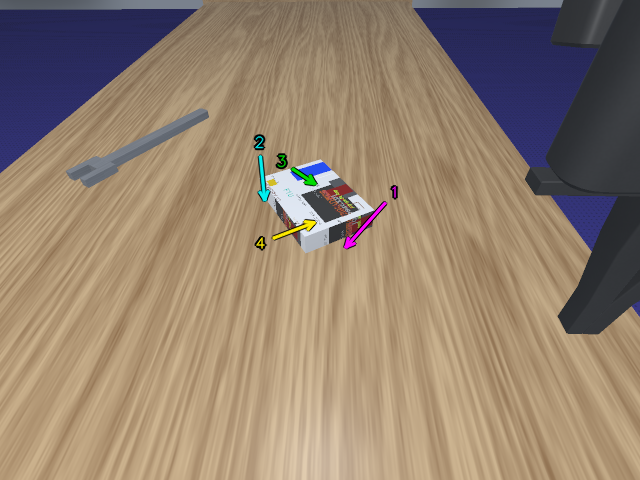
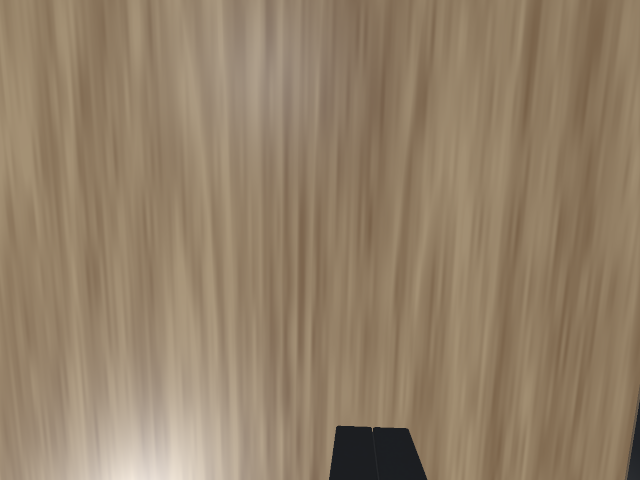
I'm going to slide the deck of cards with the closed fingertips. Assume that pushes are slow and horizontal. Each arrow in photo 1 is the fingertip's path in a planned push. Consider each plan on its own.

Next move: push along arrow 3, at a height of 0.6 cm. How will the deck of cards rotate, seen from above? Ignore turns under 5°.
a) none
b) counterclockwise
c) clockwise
c

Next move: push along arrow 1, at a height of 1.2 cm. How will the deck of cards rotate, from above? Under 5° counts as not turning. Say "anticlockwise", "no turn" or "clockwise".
clockwise
